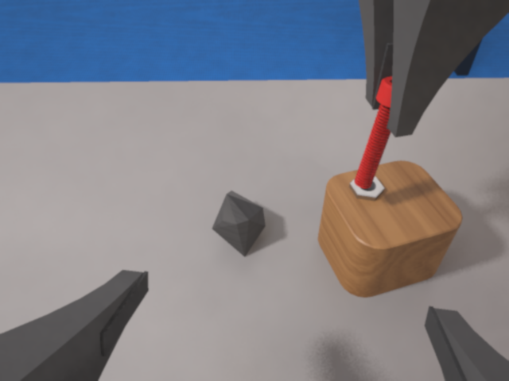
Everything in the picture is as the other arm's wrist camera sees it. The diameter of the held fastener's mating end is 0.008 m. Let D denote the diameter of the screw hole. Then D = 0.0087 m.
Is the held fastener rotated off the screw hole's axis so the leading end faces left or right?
left
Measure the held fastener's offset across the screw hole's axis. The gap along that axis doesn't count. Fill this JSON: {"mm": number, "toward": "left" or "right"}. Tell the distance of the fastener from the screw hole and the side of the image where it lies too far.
{"mm": 2.3, "toward": "left"}
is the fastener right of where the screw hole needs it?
no
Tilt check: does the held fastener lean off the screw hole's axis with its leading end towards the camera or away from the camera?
towards
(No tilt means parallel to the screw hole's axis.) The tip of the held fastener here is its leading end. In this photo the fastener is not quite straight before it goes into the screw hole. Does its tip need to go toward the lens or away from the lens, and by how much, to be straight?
Away from the lens, 8°
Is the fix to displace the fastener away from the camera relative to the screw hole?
Yes
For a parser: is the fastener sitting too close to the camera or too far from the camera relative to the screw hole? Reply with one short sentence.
It is too close to the camera.
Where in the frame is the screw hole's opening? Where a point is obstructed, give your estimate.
(367, 185)
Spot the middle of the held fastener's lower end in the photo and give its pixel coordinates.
(362, 183)
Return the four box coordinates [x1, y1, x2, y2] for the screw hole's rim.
[358, 178, 376, 191]
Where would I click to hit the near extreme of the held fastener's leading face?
(361, 188)
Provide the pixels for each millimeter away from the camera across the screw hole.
1.4
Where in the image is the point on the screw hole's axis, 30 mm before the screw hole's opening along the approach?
(379, 137)
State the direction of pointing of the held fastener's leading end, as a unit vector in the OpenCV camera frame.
[-0.14, 0.78, 0.61]
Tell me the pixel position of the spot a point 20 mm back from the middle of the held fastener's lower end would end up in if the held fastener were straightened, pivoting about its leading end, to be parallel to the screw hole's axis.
(371, 149)
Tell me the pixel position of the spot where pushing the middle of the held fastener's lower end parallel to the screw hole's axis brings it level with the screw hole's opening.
(357, 204)
